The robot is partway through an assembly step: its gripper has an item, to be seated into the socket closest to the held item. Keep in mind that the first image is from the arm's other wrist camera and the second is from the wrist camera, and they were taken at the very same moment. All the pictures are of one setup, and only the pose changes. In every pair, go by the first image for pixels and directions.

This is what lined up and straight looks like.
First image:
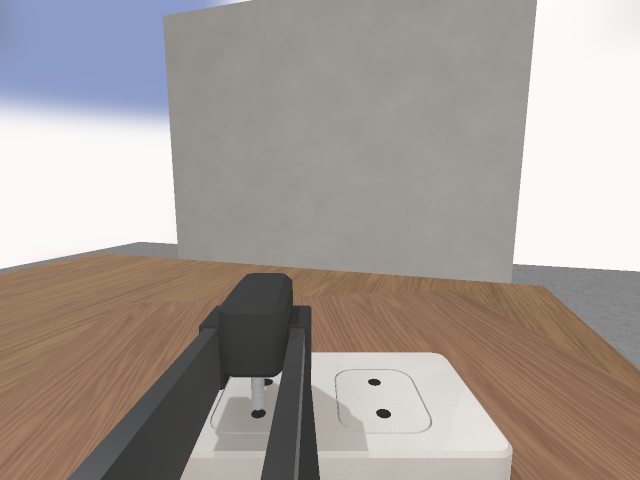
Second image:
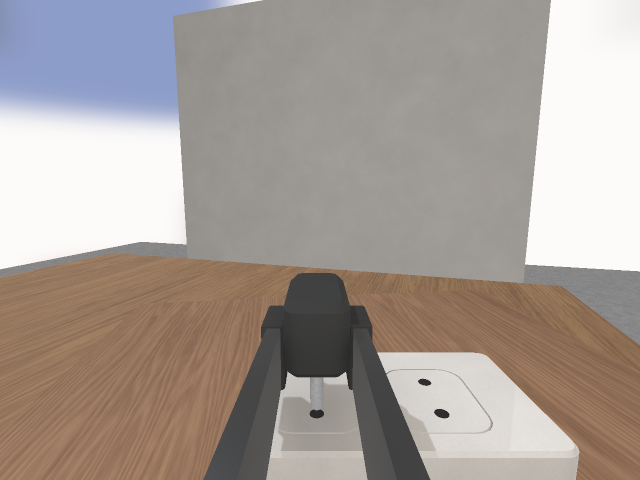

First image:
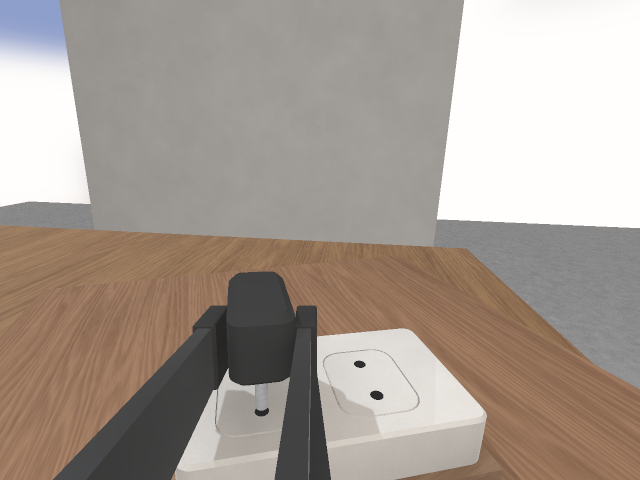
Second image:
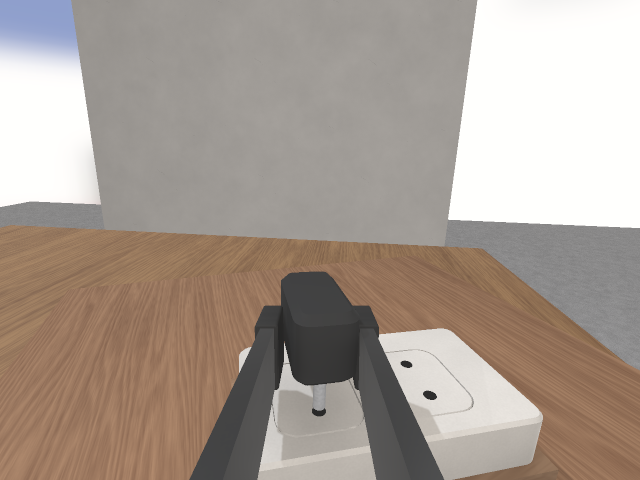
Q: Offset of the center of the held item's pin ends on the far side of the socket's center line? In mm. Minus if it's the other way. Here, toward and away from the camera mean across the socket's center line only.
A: 0
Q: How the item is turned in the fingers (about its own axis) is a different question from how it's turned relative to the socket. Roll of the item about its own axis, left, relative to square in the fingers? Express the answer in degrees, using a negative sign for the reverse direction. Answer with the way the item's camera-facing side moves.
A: -12
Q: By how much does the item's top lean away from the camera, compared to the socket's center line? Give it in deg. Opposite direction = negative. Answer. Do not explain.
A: 1
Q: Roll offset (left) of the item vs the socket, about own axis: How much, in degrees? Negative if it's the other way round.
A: 0
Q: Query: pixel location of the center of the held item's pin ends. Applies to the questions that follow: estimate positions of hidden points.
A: [260, 388]
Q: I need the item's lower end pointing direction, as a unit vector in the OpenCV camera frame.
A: [-0.03, 0.96, 0.27]

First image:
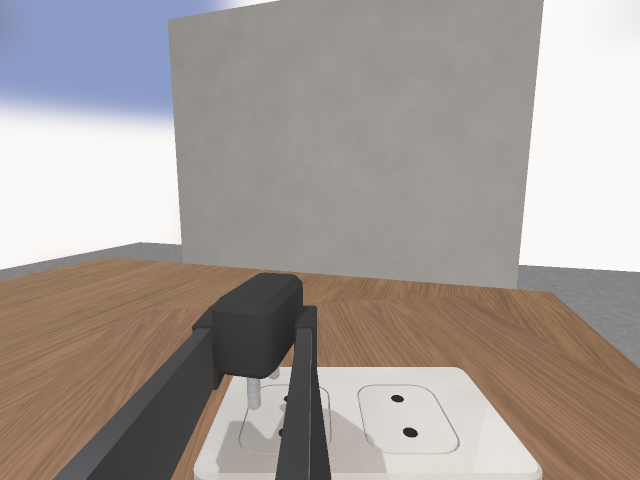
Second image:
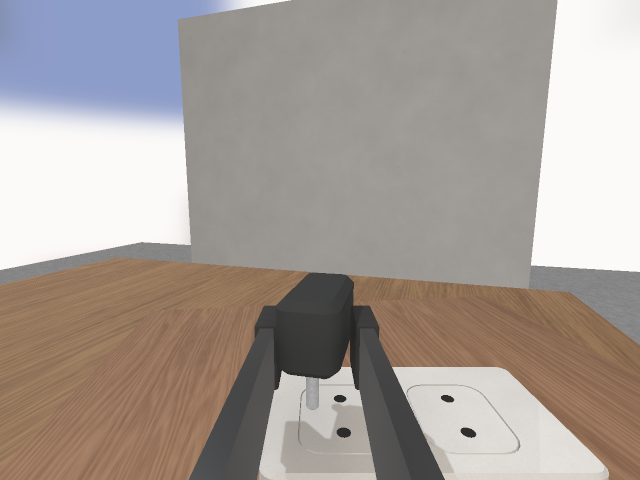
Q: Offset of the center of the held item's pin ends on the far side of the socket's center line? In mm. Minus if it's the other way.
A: 2
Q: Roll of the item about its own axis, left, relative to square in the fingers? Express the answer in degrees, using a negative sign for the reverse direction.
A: 13
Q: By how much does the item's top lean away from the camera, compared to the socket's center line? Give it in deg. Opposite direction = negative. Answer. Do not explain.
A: 0
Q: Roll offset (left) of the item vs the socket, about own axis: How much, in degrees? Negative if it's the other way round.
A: 13
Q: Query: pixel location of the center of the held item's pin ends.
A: [264, 390]
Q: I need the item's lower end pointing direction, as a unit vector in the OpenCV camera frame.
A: [0.00, 0.99, 0.16]

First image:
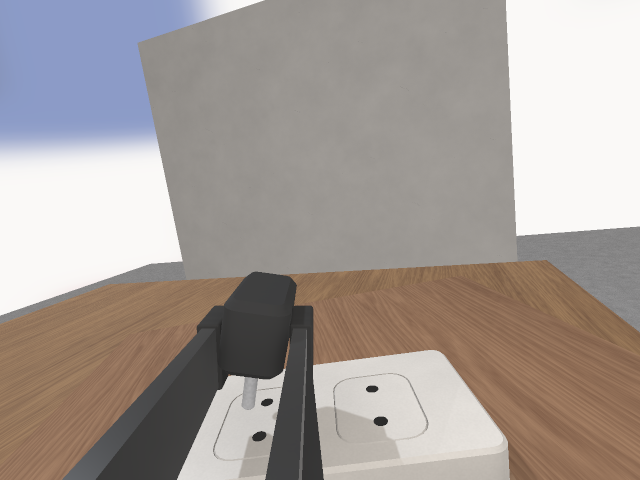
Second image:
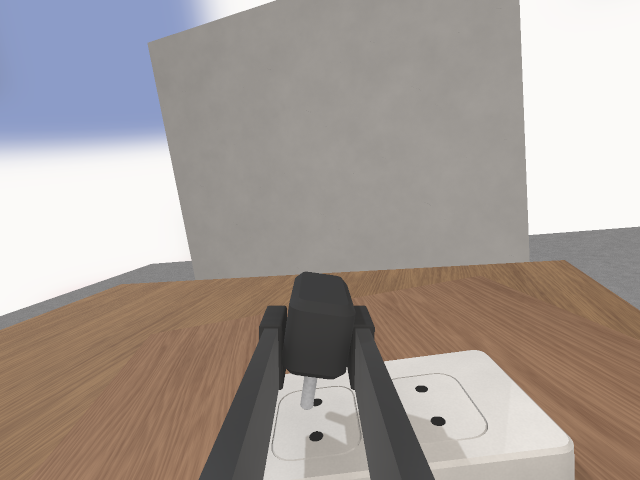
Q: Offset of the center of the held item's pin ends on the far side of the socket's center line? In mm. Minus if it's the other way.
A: -1
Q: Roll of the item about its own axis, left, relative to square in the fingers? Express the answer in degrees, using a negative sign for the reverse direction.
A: 0
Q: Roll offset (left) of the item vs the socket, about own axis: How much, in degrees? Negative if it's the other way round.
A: 0
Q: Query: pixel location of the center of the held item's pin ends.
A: [253, 390]
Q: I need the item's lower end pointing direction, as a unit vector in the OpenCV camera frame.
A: [-0.14, 0.98, 0.16]

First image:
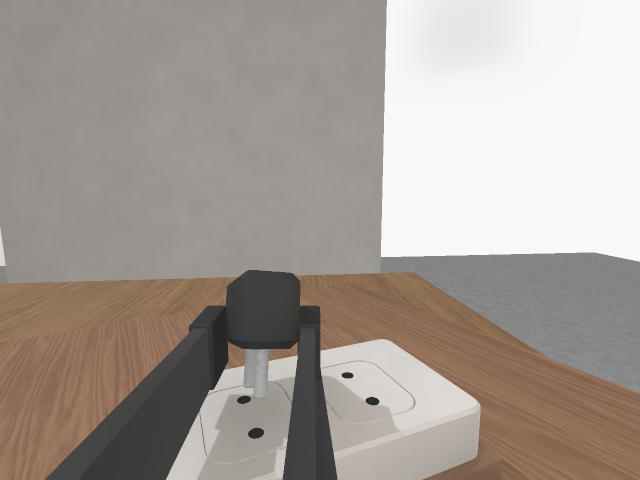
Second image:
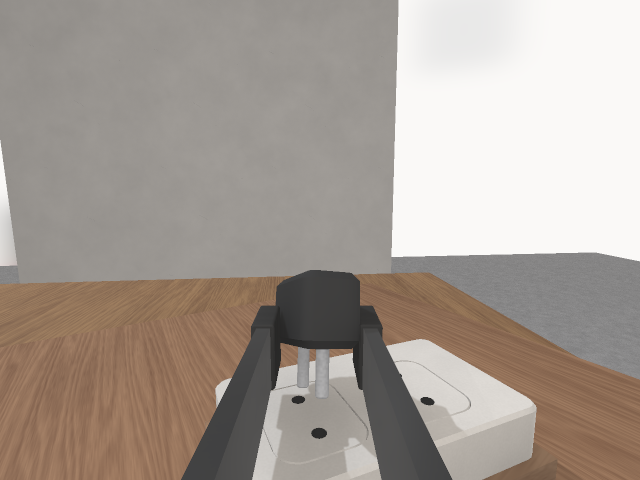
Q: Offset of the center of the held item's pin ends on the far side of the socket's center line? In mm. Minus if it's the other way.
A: 3
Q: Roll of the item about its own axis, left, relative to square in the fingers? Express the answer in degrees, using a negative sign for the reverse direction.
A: -21
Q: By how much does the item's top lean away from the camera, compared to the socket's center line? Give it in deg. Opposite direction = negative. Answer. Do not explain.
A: 21
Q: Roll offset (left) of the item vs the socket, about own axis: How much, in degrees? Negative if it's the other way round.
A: 2
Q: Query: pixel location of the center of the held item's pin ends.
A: [254, 392]
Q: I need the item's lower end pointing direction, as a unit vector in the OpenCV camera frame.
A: [-0.02, 0.97, -0.23]
